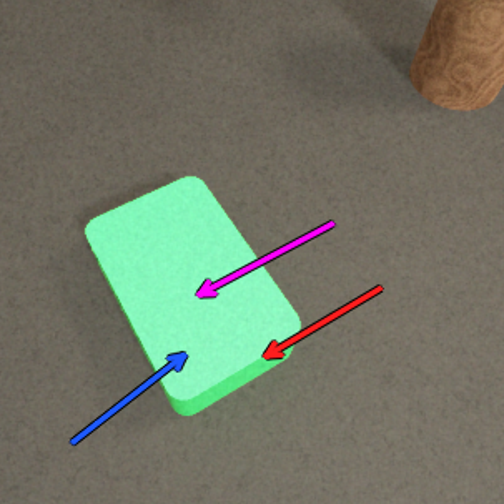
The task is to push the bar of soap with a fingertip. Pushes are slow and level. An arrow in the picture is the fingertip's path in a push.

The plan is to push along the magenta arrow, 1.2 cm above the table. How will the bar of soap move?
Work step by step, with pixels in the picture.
The push goes from (332, 224) to (199, 294).
In the picture, it goes mostly left.
The center of mass is at (188, 287).
The push's line passes below the center of mass.
Pushing left, below the center of mass, turns it clockwise.
Answer: It slides, and turns clockwise by about 20° (seen from above).
